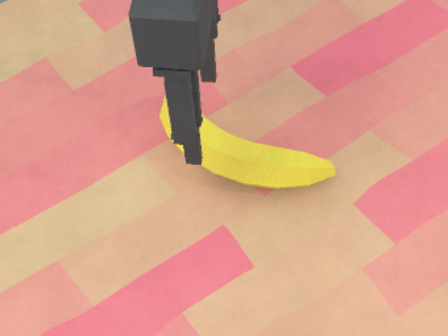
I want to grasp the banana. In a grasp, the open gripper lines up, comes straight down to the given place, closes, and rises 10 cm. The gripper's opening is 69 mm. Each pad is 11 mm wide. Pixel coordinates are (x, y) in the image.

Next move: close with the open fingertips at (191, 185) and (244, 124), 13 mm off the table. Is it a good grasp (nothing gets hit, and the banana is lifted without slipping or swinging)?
Yes
